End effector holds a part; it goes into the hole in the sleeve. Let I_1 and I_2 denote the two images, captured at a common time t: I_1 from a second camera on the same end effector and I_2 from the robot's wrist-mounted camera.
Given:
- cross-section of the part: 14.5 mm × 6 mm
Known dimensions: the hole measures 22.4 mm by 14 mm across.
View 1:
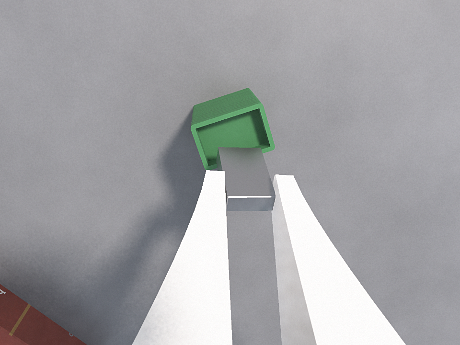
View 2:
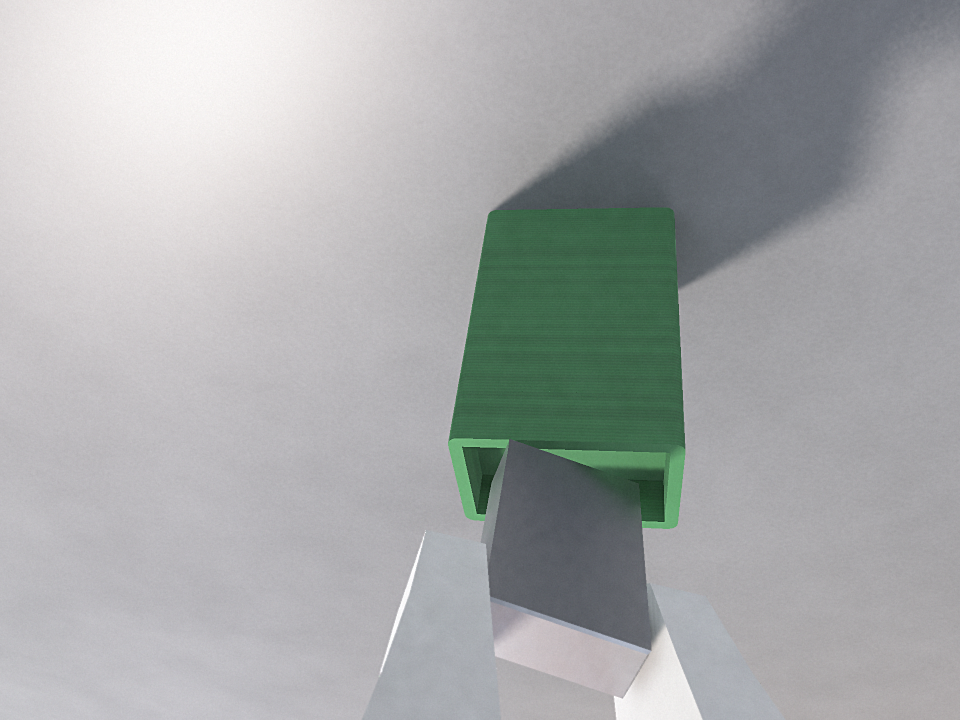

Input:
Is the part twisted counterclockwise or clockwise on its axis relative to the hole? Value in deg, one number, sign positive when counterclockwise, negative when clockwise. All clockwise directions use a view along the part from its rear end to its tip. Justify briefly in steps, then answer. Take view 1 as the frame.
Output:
Across its tip, its midline runs from (217, 153) to (259, 154)
Matched to the hole, that would run from (217, 160) to (258, 147)
So it's rolled about 22° clockwise
Final answer: -22

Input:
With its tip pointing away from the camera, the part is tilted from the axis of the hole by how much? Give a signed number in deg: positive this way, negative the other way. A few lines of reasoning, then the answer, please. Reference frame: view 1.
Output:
If it were straight, the part would be seen about 17° from end-on
It's seen about 39° from end-on
Its rear end leans 39 - 17 = 22° away from the camera, so its tip points toward the camera
Final answer: -22

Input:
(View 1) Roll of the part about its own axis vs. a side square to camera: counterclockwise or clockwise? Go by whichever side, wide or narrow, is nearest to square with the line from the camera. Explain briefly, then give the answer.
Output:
Across its tip, its midline runs from (217, 153) to (259, 154)
Square to the camera, that would run from (217, 159) to (259, 148)
So it's rolled about 19° clockwise
Final answer: Clockwise

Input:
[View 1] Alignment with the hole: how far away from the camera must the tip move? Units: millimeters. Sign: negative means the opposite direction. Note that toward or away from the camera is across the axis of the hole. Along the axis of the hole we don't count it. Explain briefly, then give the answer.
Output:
View 1: tip at (238, 154), hole at (233, 137)
View 2: tip at (564, 481), hole at (566, 485)
Let g be the gap along the axis, d the offset away from view 1's camera, and s the offset to the right in view 1
s ≈ 0.0 mm
In view 1 it looks 5.7 mm out along the axis: 0.25 g + 0.97 d = 5.7
In view 2 it looks -0.4 mm out along the axis: 0.84 g - 0.55 d + 0.02 s = -0.4
Solving: g = 2.9 mm, d = 5.1 mm
Final answer: -5.1
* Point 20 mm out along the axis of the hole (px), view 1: (238, 154)
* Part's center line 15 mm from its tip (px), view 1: (245, 183)
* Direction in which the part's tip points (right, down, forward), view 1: [-0.14, -0.64, 0.75]
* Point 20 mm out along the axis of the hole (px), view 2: (556, 656)
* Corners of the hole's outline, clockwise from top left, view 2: (461, 446), (670, 452), (664, 522), (476, 514)
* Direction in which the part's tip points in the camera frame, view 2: [0.12, -0.45, 0.88]
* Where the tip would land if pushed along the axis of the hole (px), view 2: (565, 459)
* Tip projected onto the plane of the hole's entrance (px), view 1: (237, 151)
